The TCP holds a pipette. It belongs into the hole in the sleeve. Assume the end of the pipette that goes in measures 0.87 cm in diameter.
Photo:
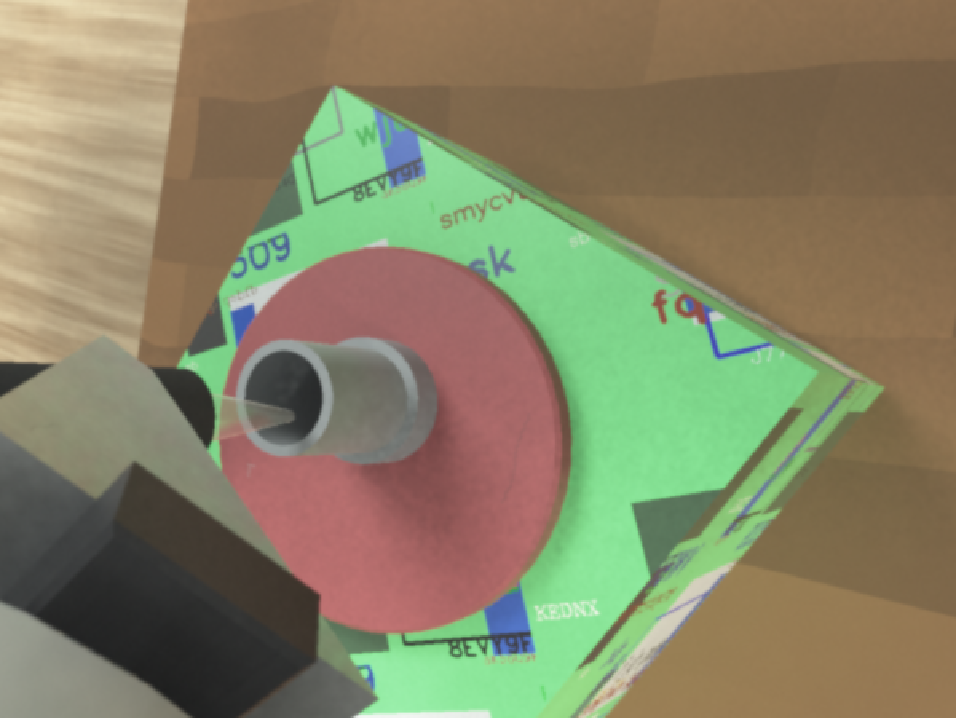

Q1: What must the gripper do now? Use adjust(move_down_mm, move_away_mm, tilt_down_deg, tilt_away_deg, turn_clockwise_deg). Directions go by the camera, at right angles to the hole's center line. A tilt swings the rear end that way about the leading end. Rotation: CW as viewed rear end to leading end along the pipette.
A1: adjust(-2.9, 2.4, -1, -5, 0)
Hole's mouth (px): [282, 397]
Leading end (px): [290, 416]
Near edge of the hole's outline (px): [323, 398]
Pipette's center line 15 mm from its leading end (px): [226, 416]
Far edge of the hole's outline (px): [244, 397]
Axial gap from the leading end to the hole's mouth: 1.2 mm
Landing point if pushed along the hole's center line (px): [294, 416]
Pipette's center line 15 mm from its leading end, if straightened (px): [233, 415]
